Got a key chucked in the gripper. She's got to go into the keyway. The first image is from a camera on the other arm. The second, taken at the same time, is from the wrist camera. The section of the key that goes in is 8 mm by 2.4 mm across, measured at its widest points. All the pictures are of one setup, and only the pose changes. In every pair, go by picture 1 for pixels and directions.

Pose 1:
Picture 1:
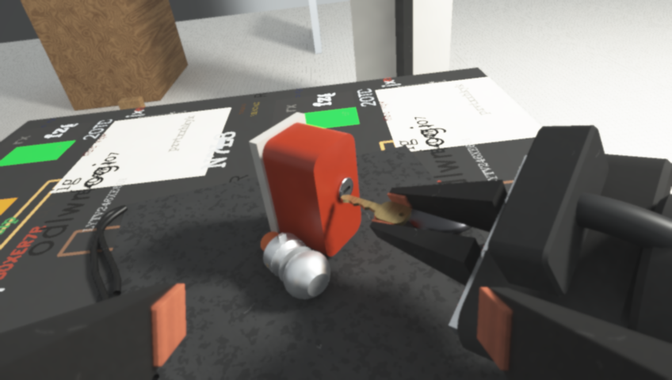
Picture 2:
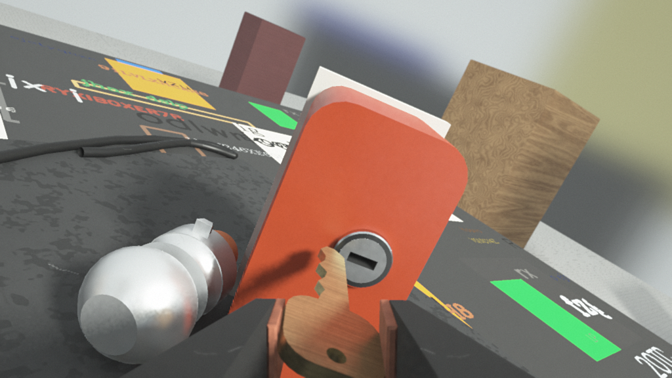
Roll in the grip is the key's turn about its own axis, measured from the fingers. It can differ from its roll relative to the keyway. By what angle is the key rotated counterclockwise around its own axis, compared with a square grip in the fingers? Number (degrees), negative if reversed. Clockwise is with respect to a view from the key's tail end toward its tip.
-24
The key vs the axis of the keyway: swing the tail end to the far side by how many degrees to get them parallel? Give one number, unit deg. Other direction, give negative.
-1
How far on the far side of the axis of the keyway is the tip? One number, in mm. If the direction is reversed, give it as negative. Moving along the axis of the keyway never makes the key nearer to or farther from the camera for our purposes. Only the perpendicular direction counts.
-8
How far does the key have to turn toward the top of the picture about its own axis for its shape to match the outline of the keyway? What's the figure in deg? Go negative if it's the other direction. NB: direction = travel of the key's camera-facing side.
-1
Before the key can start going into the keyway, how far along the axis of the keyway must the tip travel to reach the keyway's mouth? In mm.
3 mm

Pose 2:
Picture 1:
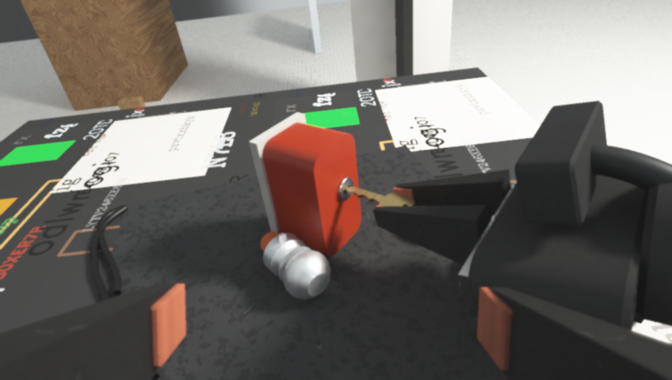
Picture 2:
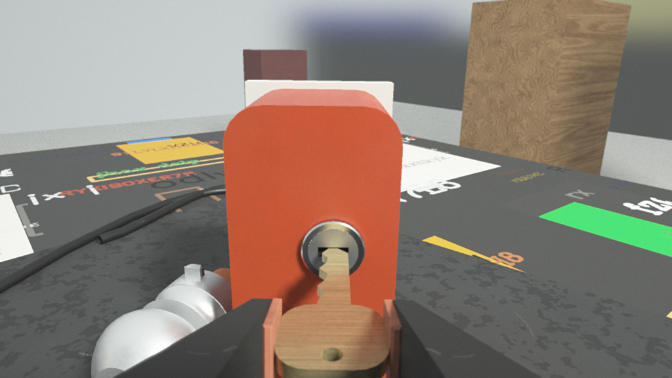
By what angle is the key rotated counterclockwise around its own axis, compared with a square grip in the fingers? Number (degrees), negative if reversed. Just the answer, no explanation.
0
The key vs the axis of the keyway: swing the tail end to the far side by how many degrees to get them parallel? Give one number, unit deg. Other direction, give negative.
0
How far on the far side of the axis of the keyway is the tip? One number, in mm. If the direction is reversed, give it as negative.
0
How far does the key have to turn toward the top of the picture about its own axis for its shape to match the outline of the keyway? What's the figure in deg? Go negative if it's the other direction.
0
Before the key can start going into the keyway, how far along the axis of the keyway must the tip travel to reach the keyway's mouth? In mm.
0 mm

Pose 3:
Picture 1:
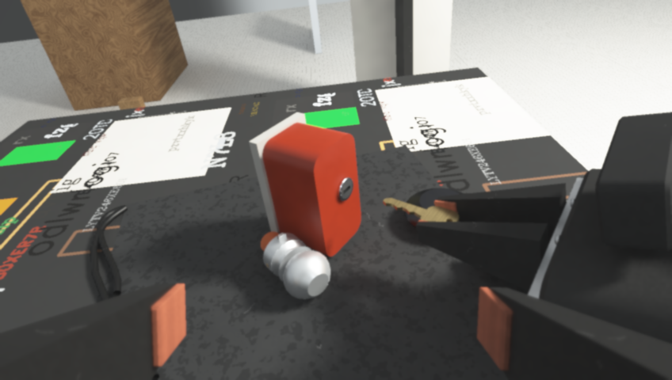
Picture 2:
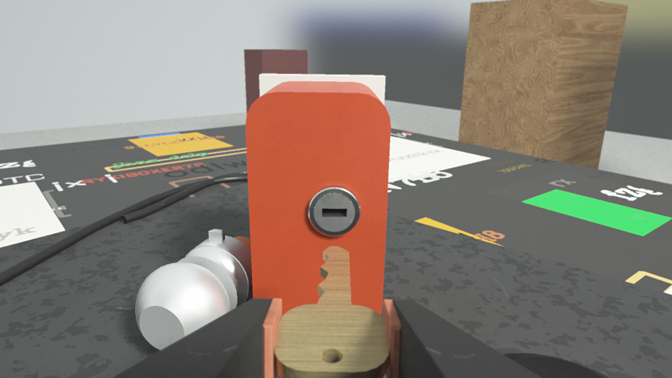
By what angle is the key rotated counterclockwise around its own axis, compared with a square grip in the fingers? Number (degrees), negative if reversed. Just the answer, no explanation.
0
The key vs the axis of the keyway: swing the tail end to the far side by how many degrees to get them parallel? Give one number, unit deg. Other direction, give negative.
0
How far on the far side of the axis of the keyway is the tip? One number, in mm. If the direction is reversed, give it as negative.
0
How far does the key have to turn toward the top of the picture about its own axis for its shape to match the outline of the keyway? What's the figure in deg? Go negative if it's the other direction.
0
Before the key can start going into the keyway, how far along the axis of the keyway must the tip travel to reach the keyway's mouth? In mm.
31 mm

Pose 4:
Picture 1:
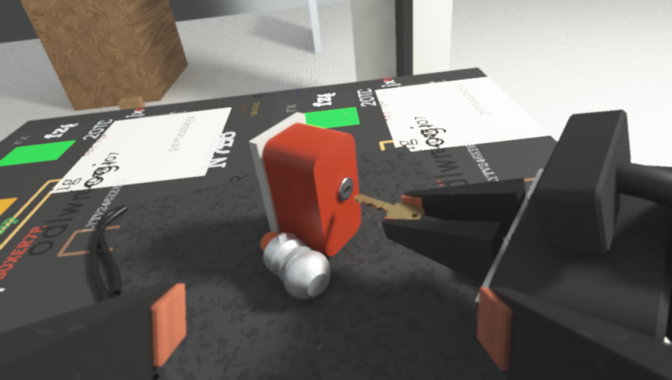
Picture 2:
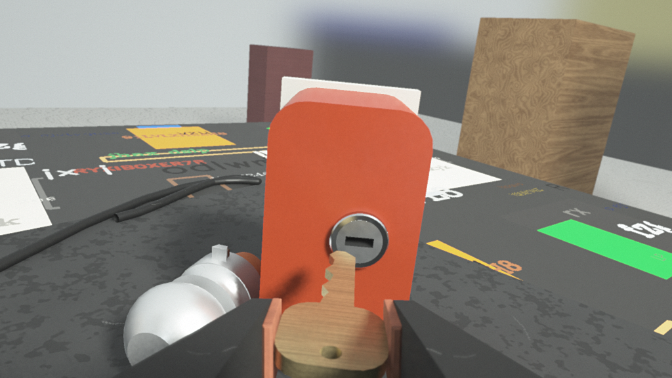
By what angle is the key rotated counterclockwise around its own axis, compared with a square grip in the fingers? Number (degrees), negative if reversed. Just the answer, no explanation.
-5
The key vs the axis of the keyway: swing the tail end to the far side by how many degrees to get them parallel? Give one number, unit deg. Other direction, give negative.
3
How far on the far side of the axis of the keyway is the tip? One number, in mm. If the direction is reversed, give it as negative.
-4
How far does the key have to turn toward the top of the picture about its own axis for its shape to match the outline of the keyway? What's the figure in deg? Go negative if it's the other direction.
0
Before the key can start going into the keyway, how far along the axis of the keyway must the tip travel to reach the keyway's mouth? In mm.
11 mm

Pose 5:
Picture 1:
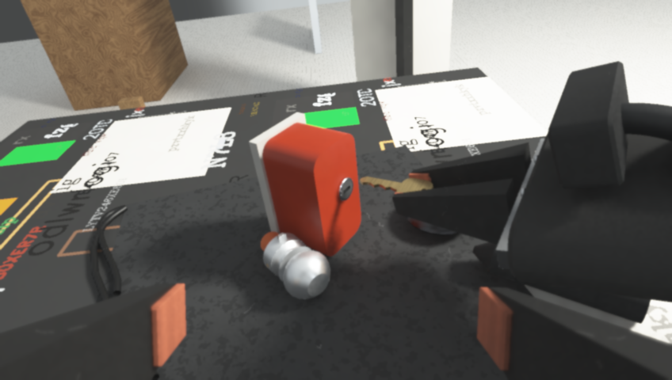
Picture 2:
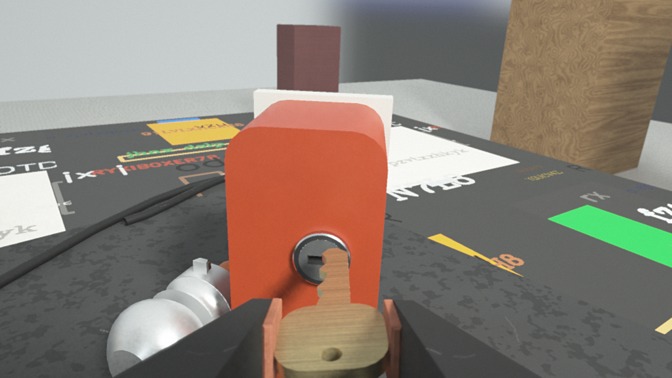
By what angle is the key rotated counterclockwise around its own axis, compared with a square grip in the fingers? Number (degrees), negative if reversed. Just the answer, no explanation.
5
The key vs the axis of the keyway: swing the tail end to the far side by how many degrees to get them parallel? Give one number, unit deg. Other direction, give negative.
-1
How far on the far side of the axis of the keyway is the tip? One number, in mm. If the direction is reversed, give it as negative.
-2
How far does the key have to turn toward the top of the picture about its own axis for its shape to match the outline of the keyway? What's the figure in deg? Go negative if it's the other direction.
6
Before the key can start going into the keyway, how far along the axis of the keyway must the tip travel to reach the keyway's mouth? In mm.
10 mm

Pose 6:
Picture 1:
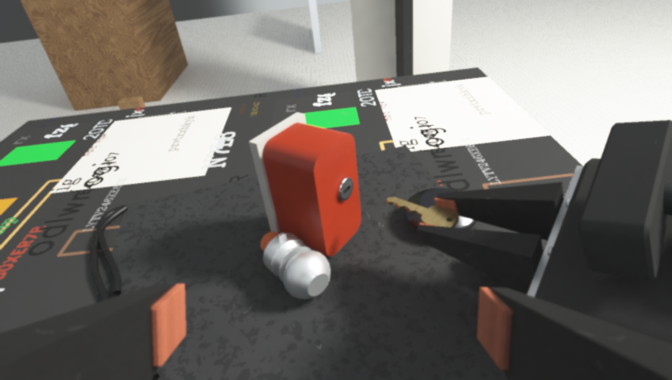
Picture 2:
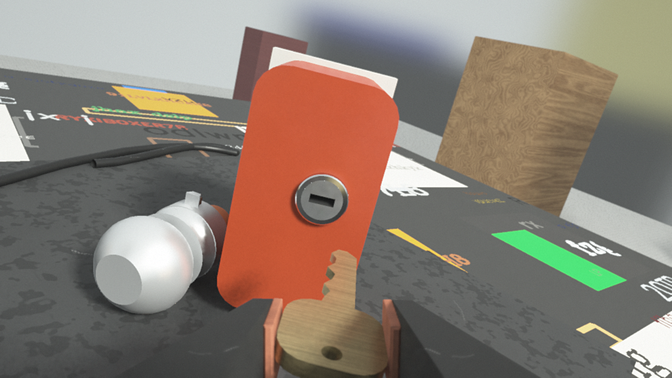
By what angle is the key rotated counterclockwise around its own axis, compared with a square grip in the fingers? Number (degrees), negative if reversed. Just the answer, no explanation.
-13
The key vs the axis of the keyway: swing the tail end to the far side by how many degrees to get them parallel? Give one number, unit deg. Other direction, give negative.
3
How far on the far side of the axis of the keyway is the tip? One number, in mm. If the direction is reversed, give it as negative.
8
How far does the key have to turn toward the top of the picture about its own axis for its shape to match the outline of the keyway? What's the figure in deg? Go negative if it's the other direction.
0
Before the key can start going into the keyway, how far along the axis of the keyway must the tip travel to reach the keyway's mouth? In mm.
29 mm
